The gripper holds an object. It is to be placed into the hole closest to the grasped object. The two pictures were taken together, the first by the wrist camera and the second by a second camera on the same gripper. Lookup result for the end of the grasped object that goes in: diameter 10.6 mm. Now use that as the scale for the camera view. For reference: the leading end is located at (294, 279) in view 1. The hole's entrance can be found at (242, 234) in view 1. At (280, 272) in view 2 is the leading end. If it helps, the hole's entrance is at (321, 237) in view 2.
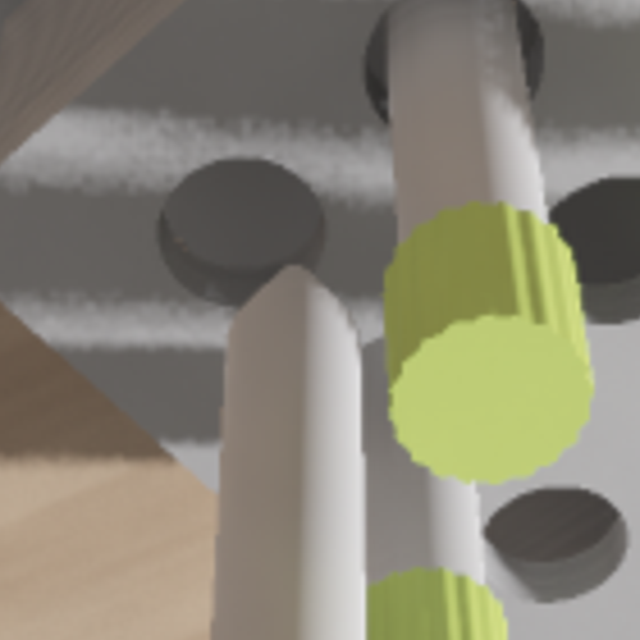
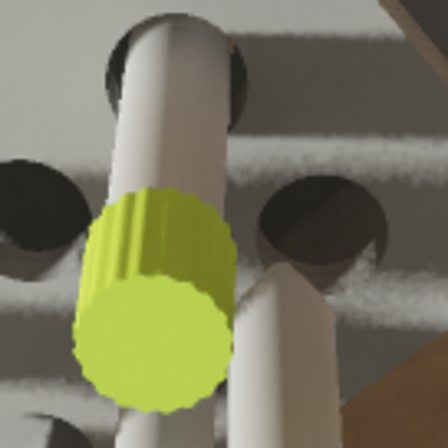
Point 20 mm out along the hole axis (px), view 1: (239, 374)
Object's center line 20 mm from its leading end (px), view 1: (291, 423)
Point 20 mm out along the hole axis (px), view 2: (324, 346)
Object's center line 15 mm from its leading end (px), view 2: (283, 359)
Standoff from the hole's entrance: 6.8 mm
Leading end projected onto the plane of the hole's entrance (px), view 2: (281, 237)
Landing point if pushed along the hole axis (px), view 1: (293, 234)

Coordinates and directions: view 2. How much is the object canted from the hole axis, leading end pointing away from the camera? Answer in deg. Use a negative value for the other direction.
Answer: -0.9

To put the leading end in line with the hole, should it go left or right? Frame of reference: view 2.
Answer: Right
